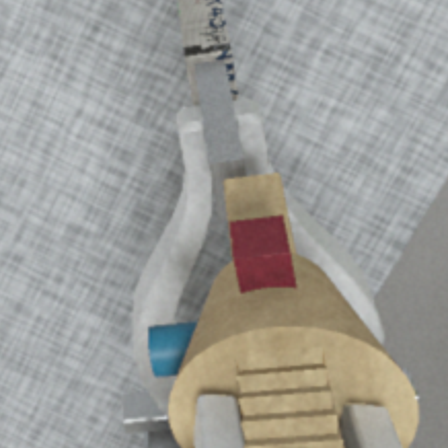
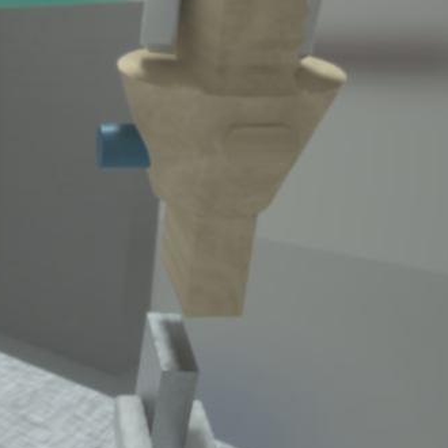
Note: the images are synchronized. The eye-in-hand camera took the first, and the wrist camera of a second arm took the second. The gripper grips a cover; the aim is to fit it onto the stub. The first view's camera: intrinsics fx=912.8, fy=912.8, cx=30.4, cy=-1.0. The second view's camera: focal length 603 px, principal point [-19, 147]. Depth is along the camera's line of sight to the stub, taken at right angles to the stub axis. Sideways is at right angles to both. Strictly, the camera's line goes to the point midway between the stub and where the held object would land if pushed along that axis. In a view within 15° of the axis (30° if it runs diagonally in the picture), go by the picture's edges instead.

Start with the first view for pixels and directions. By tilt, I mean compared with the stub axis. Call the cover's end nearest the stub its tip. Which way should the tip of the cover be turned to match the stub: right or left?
Left
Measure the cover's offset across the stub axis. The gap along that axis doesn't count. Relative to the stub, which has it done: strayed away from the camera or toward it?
toward
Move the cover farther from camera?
Yes
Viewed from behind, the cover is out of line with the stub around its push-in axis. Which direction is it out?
Counterclockwise
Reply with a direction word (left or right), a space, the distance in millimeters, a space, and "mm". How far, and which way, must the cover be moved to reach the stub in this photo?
left 5 mm
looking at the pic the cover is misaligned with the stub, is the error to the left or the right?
to the right
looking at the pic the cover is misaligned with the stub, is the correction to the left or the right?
to the left
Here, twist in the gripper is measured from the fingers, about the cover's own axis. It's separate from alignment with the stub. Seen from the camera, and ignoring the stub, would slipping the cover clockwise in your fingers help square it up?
Yes
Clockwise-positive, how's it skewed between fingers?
-15°
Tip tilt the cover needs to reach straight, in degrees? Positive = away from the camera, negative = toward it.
-4°
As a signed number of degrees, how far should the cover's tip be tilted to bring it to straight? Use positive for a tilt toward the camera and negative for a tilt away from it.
+4°
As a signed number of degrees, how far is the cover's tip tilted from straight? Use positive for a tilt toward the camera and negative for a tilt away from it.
-4°
